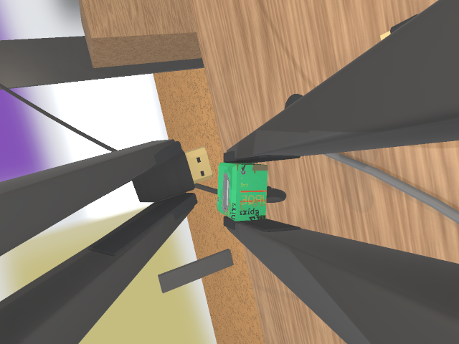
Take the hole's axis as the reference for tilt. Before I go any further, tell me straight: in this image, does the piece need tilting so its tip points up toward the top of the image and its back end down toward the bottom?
No

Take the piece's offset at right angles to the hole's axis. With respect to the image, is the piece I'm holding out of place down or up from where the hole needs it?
up

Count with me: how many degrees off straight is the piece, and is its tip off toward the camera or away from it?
9 degrees, toward the camera.

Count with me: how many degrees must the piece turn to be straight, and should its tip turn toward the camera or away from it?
9 degrees, away from the camera.

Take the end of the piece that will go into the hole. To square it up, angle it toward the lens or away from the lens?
Away from the lens
